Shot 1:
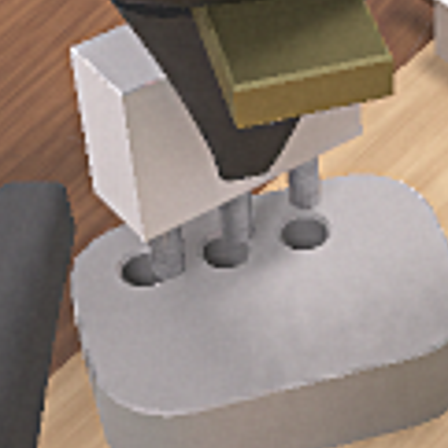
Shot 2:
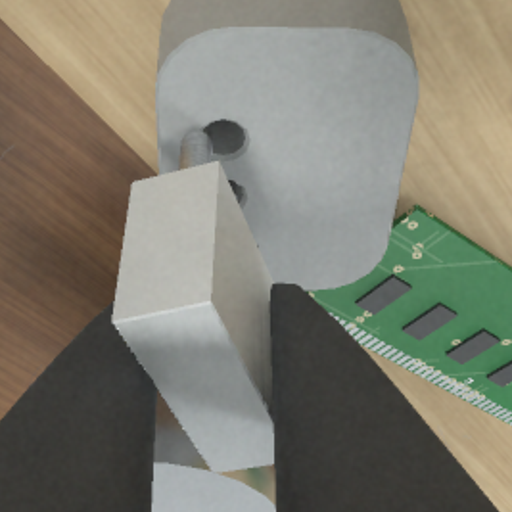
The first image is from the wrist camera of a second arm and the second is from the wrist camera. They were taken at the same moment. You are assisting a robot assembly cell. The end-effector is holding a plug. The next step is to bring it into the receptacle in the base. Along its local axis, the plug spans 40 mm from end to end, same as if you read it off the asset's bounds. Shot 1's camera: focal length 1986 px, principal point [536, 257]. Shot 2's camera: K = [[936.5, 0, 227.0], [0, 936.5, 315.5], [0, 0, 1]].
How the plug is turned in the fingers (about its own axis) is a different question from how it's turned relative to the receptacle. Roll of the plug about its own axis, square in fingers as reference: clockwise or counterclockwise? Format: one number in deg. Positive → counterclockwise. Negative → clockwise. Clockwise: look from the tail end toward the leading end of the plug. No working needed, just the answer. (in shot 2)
20
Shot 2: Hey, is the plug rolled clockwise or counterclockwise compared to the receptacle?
counterclockwise
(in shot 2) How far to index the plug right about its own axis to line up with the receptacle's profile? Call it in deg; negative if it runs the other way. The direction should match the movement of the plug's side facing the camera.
20
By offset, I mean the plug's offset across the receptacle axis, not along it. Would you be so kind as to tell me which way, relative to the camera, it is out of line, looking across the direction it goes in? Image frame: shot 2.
Toward the camera
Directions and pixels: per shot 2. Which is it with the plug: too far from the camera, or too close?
Too close to the camera, 2.2 mm.
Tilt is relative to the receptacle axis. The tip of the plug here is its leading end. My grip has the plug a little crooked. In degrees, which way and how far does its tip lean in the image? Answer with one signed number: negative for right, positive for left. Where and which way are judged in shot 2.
-2°
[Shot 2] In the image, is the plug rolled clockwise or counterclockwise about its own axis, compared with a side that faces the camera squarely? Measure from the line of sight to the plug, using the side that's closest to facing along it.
counterclockwise
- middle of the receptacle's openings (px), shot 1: [225, 248]
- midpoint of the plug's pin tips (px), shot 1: [238, 232]
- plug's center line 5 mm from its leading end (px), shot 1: [235, 207]
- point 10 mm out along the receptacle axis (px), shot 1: [219, 200]
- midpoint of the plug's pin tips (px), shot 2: [222, 199]
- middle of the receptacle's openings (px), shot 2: [222, 197]
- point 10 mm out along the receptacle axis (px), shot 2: [222, 240]
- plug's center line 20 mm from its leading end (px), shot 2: [217, 290]
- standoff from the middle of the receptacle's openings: 2.7 mm
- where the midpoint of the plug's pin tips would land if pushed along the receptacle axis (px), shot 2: [222, 187]
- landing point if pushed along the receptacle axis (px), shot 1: [239, 245]
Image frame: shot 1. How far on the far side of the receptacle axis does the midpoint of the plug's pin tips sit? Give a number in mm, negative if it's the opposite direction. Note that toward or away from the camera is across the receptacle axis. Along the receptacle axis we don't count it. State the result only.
0.3
